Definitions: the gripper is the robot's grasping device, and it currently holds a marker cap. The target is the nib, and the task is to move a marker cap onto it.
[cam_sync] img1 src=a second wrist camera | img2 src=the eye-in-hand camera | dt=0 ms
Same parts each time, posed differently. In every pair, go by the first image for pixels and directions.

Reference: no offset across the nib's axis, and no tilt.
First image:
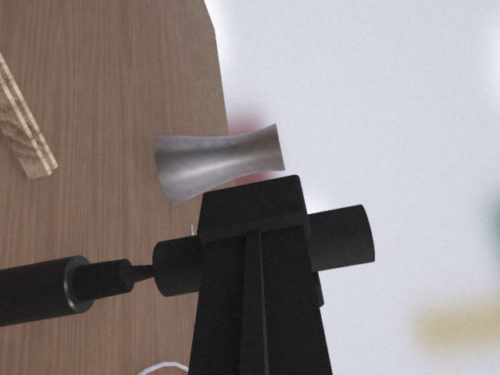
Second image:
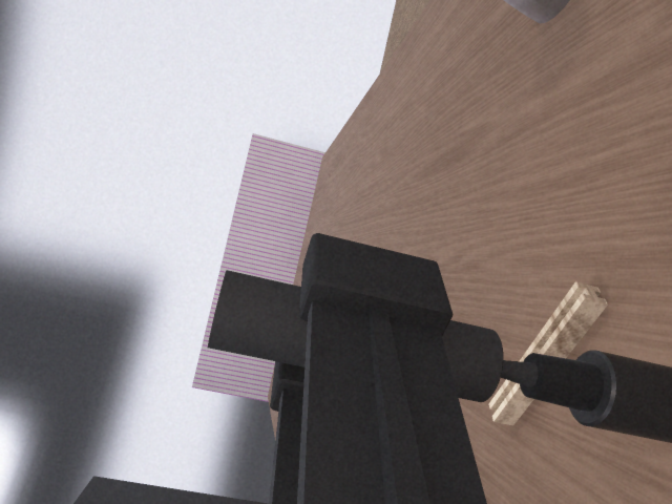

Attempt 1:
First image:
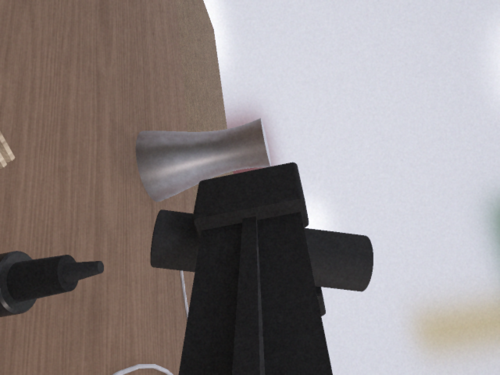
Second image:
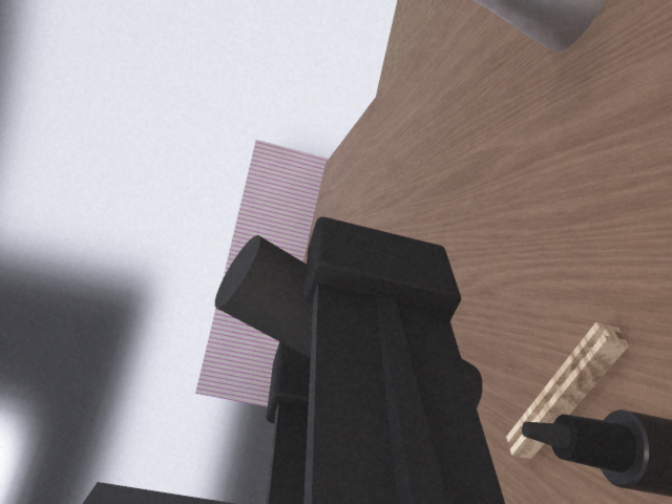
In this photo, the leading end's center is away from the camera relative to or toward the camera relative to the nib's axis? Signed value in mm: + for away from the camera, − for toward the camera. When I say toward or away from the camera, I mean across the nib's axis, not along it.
5
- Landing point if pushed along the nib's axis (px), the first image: (106, 247)
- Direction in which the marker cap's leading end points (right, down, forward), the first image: [-0.99, -0.13, -0.07]

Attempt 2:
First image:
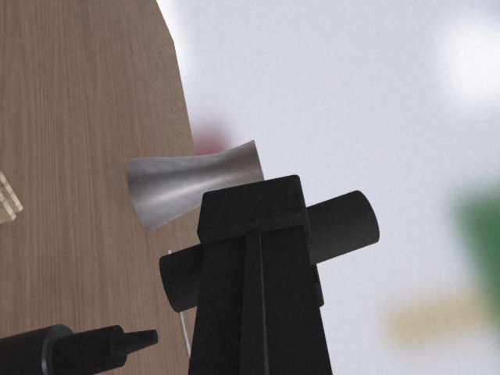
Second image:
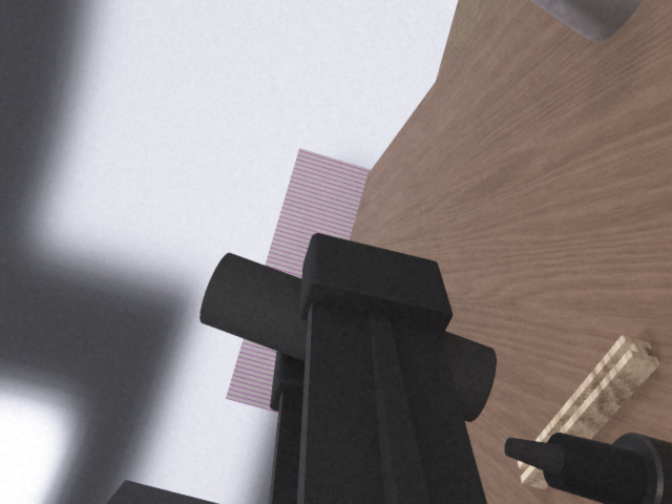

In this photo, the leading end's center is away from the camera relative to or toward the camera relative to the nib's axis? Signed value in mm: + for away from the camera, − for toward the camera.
10
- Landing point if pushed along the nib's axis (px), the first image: (159, 287)
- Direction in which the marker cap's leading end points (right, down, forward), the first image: [-0.95, 0.32, -0.08]
